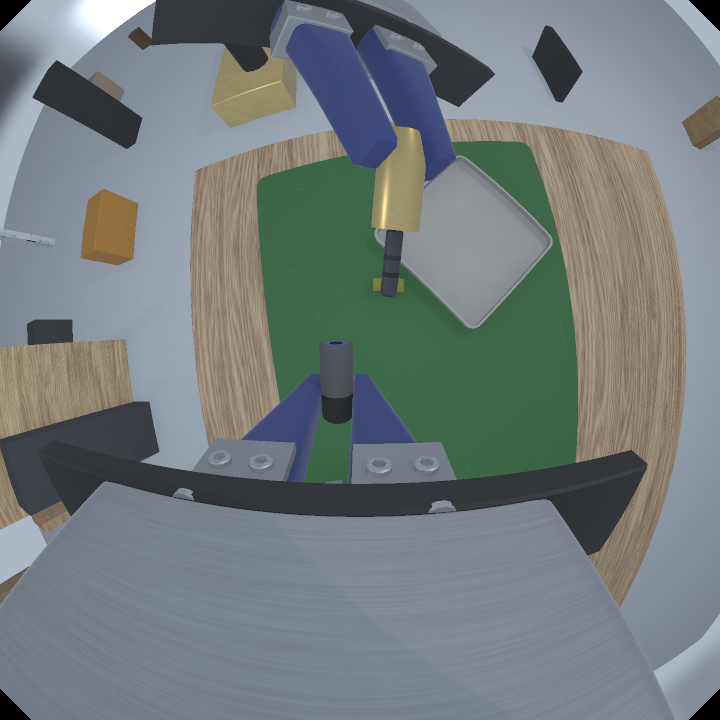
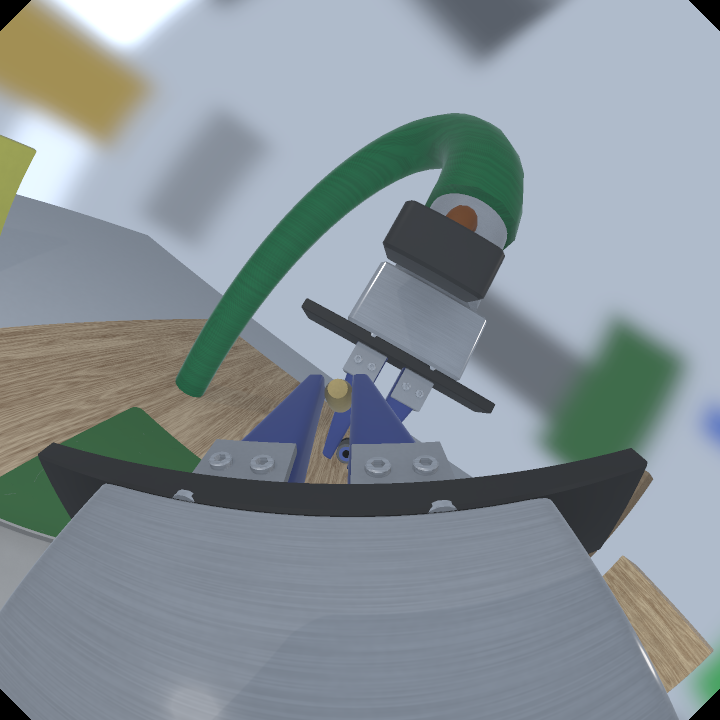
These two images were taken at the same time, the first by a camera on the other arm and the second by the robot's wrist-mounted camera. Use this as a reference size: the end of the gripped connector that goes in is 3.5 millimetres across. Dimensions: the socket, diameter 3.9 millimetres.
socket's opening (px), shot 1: (336, 343)
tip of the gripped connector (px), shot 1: (388, 295)
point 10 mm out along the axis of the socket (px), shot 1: (335, 308)
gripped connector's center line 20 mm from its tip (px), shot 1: (397, 200)
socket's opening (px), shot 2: (346, 454)
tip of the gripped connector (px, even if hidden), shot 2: (341, 405)
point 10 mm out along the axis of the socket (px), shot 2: (345, 458)
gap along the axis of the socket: 15.4 mm
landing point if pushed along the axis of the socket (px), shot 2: (343, 404)
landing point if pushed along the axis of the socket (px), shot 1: (386, 365)
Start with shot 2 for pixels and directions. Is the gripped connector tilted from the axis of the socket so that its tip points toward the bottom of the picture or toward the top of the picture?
down
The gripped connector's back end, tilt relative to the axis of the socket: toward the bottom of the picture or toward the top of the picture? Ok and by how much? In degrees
11° up
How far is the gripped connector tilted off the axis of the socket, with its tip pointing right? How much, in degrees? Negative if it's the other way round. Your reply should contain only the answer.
-1
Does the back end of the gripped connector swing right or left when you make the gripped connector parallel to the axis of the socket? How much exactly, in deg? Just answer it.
1° left
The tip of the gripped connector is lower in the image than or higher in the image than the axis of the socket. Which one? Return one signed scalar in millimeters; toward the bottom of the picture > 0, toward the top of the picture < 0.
-23.7
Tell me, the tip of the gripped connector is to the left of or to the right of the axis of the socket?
left
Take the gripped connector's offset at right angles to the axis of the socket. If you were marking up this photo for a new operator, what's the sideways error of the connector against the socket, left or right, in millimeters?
Left, 1.3 mm
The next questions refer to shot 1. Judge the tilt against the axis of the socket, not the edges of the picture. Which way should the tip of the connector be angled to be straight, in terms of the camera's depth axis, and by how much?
Toward the camera, 10°
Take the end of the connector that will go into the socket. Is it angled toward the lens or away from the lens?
Away from the lens
